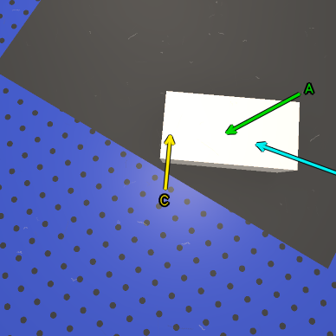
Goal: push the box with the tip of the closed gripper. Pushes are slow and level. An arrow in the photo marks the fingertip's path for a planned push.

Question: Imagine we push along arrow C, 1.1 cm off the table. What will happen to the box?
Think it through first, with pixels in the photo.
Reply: The push goes from [165, 188] to [170, 136].
In the photo, it goes mostly up.
The center of mass is at [225, 134].
The push's line passes left of the center of mass.
Pushing up, left of the center of mass, turns it clockwise.
Answer: It slides, and turns clockwise by about 25° (seen from above).
